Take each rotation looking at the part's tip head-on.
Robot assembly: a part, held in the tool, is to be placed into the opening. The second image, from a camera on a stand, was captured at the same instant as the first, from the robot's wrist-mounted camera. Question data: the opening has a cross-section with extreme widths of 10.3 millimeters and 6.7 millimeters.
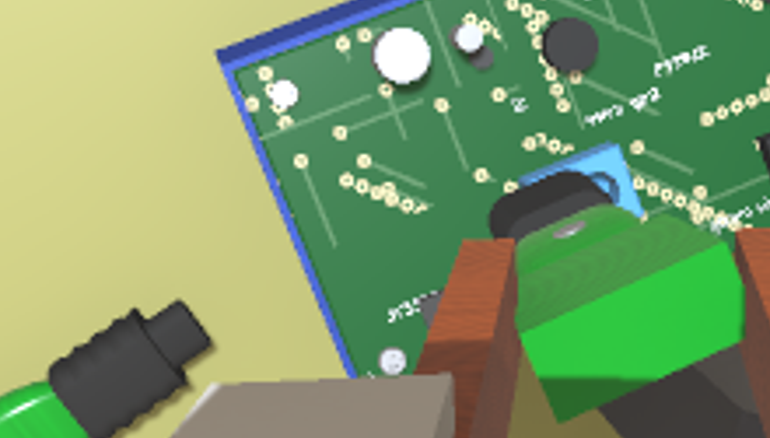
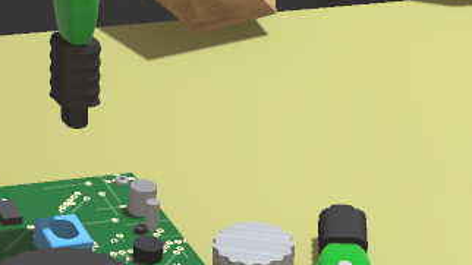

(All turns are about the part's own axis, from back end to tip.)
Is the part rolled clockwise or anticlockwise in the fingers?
Clockwise
